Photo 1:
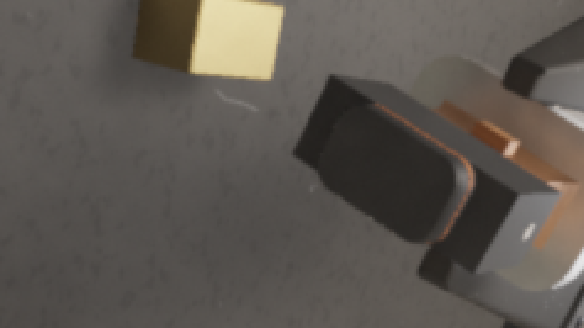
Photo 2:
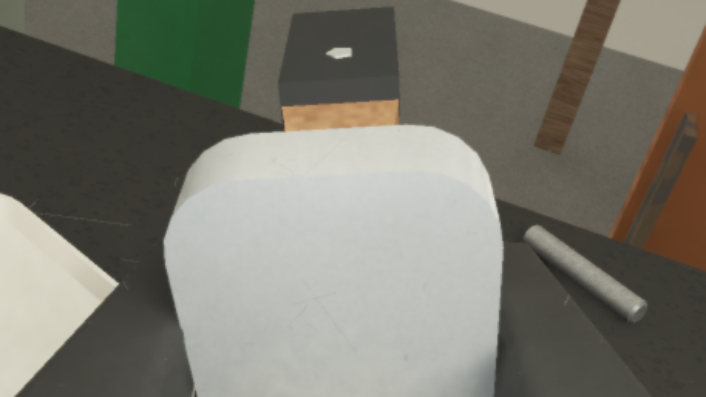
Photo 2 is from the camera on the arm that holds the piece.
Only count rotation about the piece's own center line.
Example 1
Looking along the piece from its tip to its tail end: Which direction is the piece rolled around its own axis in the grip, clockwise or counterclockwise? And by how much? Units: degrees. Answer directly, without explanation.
clockwise, 5°
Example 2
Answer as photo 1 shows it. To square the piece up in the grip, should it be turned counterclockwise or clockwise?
counterclockwise
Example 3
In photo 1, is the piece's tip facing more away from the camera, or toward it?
toward
